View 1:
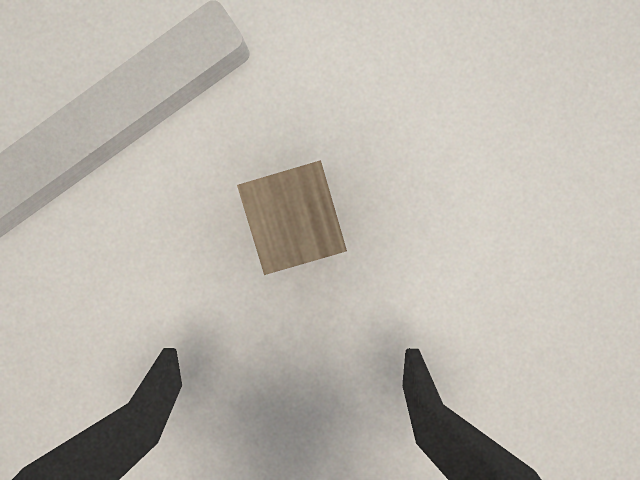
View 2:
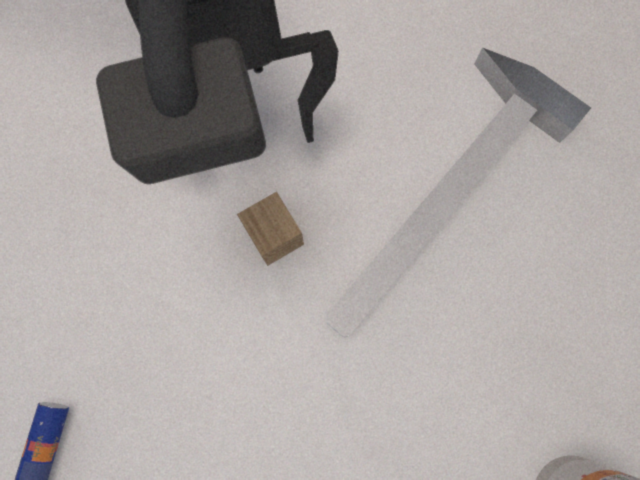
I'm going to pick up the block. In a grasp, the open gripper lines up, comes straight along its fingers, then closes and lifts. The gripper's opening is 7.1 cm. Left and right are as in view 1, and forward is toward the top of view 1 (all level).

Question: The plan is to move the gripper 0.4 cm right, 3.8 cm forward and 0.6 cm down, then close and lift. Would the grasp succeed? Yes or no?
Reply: No

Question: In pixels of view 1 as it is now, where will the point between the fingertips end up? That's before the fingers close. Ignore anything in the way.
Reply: [304, 246]
